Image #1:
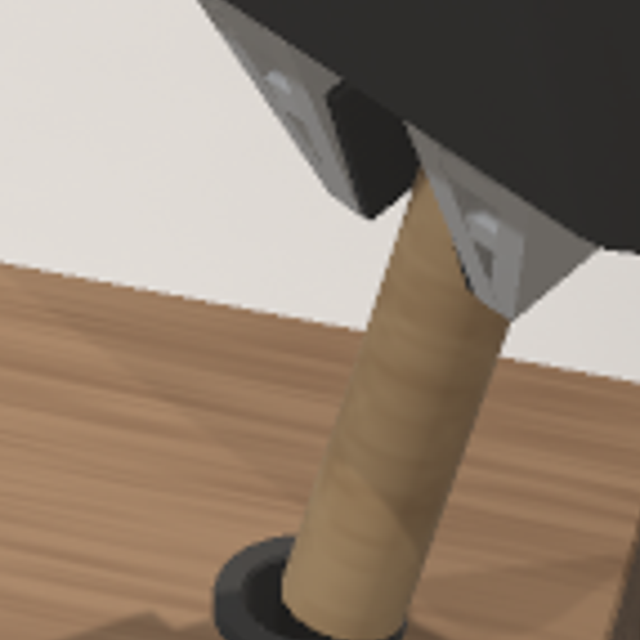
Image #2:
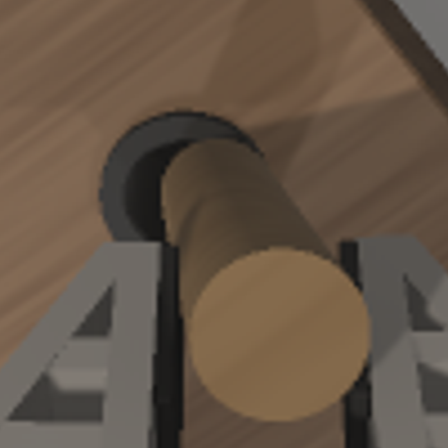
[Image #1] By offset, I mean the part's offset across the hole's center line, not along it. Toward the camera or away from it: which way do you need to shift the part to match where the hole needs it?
Away
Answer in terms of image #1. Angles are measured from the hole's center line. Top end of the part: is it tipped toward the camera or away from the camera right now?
away
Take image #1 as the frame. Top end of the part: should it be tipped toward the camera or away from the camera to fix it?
toward
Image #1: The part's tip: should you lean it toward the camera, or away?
away
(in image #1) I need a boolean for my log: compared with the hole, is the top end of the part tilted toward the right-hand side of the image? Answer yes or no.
yes
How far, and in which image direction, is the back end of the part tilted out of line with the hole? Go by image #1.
11° to the right
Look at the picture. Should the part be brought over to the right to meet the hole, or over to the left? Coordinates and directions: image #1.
left
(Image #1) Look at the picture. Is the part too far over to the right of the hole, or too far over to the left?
right
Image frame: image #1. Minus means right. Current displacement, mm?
-2.6 mm
